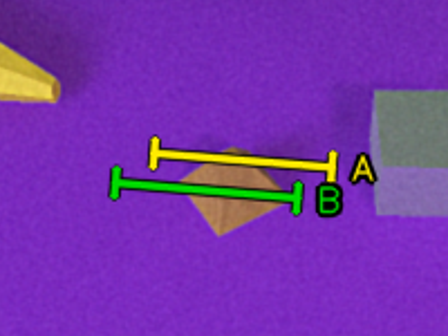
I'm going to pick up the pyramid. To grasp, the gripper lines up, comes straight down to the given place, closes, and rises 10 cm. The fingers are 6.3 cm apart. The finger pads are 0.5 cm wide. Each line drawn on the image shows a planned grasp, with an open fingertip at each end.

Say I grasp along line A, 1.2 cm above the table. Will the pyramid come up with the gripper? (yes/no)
no
